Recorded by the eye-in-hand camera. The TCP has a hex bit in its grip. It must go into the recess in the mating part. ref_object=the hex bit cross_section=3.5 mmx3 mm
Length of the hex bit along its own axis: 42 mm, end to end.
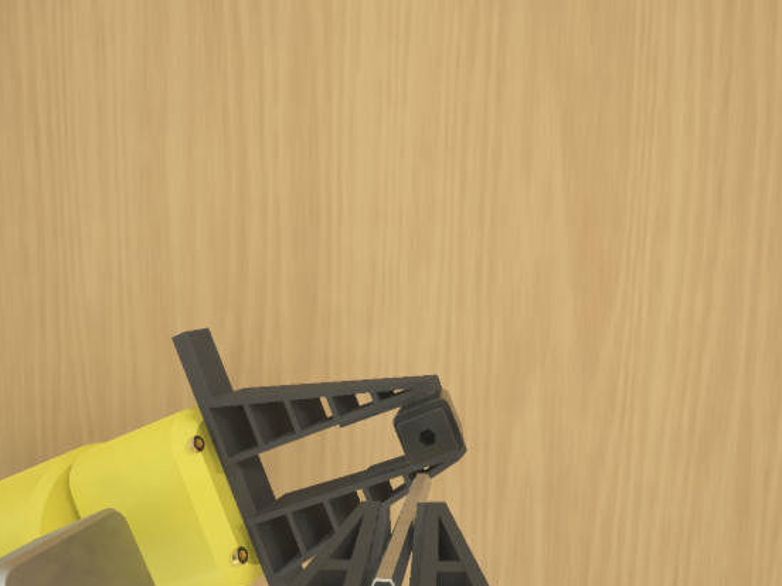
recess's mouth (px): [427, 437]
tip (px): [422, 481]
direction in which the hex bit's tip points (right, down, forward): [0.10, -0.02, 0.99]

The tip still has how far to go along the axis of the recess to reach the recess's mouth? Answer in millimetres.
Unclear from nearly end-on: probably 22 to 36 mm. A look from the side would settle it.
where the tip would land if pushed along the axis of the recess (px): [428, 450]

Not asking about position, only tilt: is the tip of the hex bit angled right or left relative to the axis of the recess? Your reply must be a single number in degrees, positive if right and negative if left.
3.1

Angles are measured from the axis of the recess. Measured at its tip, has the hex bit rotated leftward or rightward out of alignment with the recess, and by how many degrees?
Rightward, 3.1°

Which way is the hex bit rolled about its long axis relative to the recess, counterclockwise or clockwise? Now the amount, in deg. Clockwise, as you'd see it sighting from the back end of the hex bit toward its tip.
clockwise, 21.4°

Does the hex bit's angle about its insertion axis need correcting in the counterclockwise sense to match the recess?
Yes.

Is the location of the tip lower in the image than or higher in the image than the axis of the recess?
lower

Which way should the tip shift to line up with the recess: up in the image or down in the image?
up

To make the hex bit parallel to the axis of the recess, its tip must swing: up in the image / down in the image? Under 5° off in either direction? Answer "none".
none
